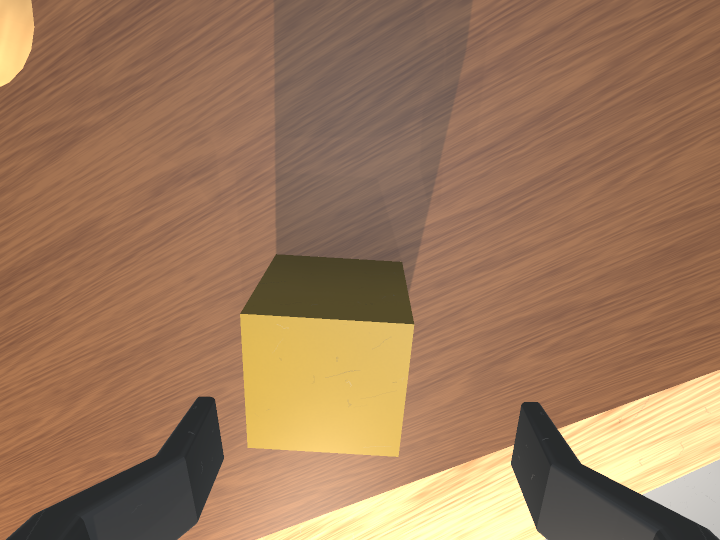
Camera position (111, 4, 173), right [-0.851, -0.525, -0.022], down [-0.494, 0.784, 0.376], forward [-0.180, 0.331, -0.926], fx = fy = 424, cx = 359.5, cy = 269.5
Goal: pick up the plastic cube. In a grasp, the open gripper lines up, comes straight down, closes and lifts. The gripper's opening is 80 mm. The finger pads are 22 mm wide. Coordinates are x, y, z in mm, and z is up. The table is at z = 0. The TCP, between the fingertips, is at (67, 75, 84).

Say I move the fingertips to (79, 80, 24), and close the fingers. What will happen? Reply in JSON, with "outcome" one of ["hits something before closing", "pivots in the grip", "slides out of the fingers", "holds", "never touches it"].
{"outcome": "holds"}

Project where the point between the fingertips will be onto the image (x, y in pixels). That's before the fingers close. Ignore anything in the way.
(336, 319)

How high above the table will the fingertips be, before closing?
24 mm

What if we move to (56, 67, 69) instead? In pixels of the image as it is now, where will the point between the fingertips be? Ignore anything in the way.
(412, 396)

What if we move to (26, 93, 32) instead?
(428, 412)

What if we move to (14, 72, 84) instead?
(529, 503)

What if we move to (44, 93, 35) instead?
(394, 399)

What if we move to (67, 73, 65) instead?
(370, 384)

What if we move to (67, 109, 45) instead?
(319, 417)

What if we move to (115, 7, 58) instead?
(351, 101)

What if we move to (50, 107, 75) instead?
(360, 500)
